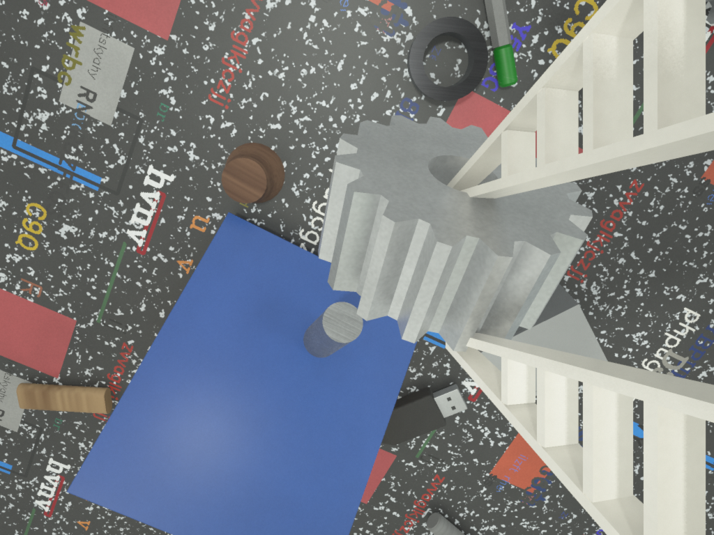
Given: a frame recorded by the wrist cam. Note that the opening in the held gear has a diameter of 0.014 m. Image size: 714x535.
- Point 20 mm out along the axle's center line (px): (360, 308)
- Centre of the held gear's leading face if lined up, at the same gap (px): (416, 263)
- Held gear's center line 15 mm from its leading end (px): (451, 206)
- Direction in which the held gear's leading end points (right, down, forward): [-0.19, 0.75, 0.63]
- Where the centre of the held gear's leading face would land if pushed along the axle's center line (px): (353, 321)
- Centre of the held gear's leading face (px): (430, 263)
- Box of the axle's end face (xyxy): [322, 301, 363, 342]
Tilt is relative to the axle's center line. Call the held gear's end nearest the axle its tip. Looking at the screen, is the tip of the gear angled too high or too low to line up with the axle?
Too low
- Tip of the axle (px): (343, 322)
